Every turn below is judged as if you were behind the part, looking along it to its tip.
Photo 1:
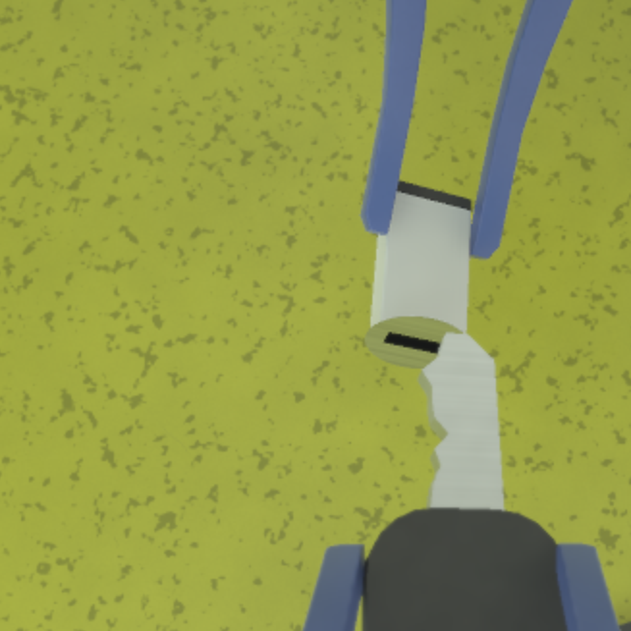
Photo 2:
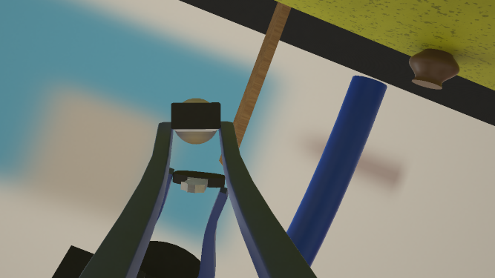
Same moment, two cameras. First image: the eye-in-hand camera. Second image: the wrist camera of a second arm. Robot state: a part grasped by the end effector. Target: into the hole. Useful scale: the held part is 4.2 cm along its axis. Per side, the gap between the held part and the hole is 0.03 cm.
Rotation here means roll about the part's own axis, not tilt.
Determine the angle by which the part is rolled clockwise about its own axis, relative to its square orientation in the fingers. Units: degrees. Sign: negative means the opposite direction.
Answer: 14
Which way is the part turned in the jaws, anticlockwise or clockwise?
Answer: Clockwise
